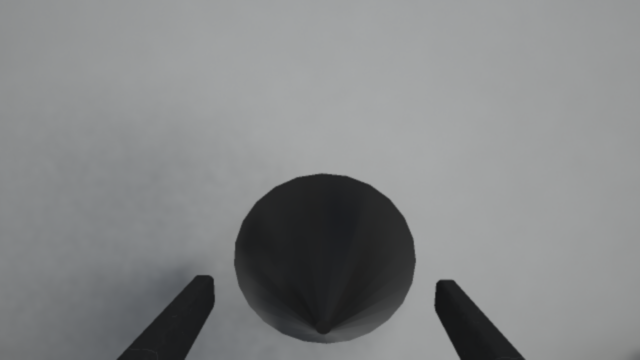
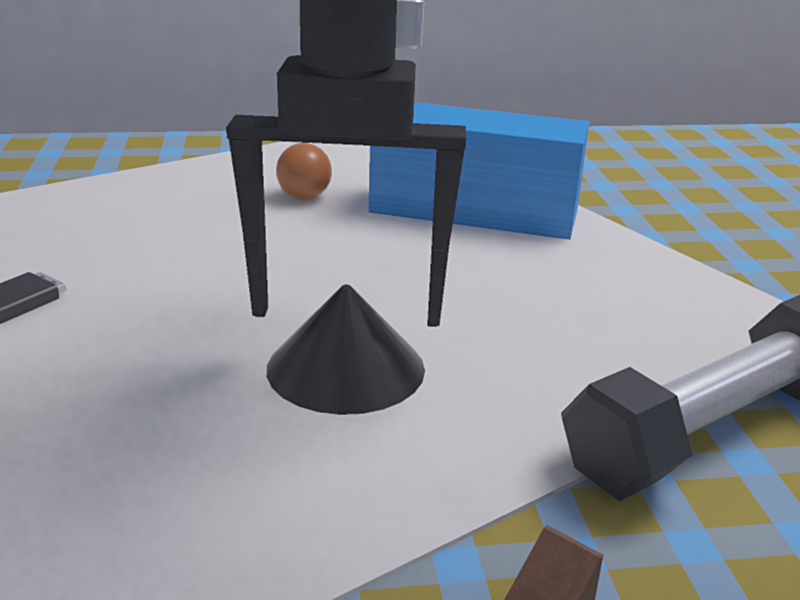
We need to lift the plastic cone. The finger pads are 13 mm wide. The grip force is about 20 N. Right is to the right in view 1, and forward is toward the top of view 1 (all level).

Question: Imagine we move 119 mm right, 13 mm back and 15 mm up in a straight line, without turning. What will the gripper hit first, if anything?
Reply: The plastic cone
